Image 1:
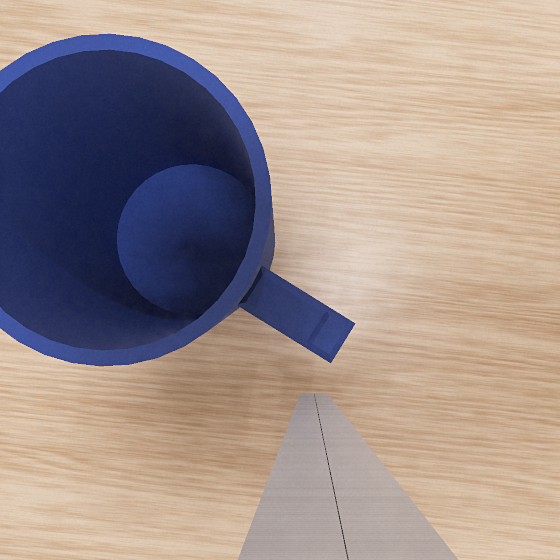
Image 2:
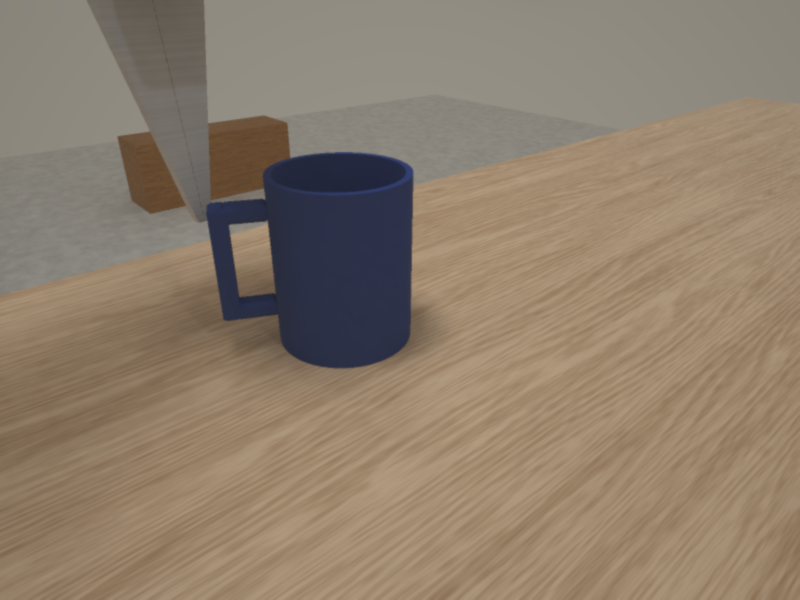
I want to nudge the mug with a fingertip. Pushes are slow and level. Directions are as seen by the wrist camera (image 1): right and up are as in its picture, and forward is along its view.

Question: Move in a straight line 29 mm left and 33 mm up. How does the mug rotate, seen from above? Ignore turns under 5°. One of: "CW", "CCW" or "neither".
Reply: neither

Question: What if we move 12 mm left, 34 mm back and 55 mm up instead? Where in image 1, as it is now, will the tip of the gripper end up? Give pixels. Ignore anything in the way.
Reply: [270, 172]

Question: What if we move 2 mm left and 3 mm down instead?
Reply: [304, 408]

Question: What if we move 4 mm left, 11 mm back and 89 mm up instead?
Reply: [302, 65]

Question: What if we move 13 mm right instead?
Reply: [360, 399]

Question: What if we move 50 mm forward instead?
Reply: [303, 362]

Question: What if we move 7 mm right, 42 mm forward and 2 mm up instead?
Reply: [321, 360]

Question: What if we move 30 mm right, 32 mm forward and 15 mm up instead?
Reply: [387, 330]

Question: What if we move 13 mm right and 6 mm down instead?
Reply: [358, 419]
